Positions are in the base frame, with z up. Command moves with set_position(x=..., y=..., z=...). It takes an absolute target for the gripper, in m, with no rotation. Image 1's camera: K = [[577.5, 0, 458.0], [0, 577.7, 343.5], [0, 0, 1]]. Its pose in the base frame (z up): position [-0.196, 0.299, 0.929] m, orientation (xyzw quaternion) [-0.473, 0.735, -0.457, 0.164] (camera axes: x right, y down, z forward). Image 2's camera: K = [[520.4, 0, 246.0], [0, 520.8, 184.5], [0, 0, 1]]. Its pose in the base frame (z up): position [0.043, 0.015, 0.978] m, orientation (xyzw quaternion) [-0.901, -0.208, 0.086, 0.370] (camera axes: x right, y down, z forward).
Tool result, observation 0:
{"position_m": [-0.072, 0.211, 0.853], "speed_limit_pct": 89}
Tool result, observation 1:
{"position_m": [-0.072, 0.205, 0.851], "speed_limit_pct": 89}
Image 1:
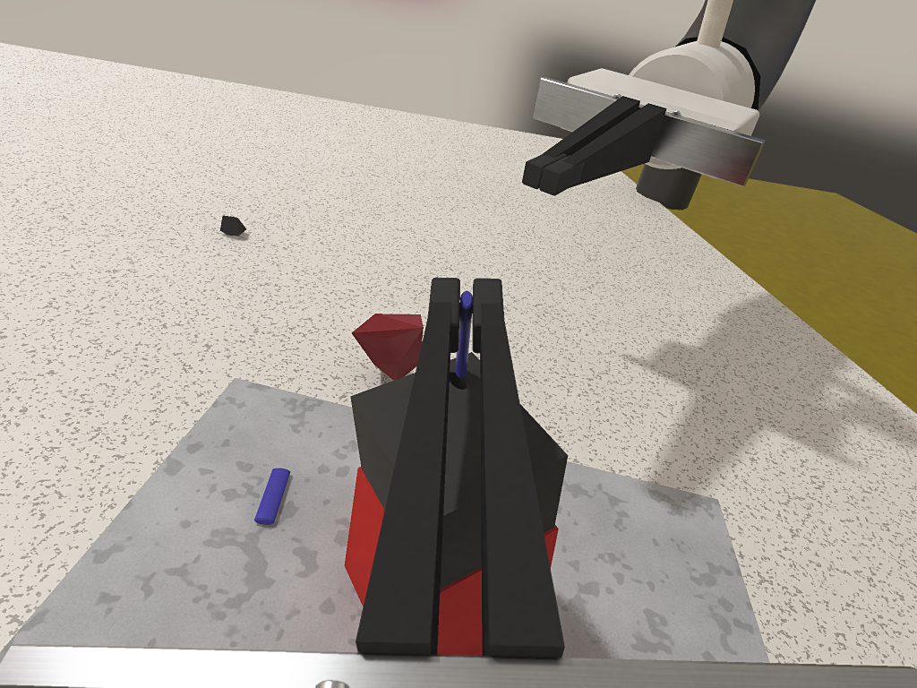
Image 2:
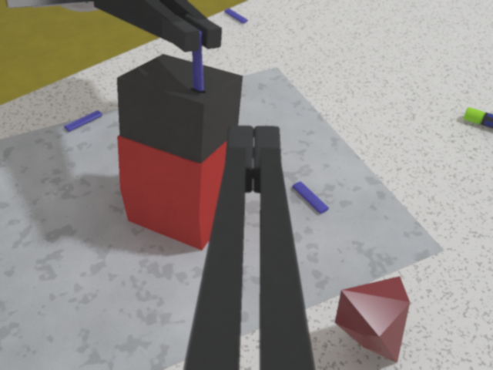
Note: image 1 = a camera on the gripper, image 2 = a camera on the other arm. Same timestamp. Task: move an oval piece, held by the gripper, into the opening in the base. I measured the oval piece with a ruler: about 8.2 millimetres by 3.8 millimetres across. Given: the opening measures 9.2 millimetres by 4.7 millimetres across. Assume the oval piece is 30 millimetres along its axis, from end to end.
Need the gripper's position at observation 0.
[-0.072, 0.211, 0.853]
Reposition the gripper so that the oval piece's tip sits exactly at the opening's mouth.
set_position(x=-0.074, y=0.207, z=0.848)
